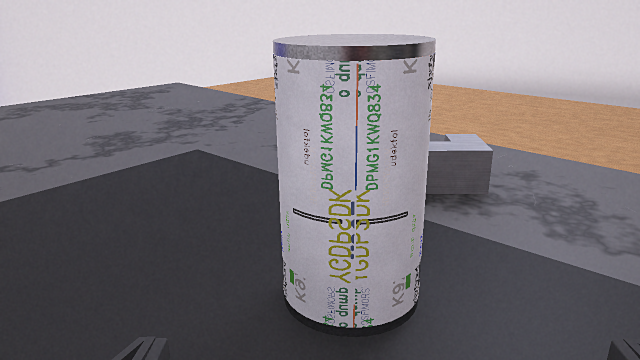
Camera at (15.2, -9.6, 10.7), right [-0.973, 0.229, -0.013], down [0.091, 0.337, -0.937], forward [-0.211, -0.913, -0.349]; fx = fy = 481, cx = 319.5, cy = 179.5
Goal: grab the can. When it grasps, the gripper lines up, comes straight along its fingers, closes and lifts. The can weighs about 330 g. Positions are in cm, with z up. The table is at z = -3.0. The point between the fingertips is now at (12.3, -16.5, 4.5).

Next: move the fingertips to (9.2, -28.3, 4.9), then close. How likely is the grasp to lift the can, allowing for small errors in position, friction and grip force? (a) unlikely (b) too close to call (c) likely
c
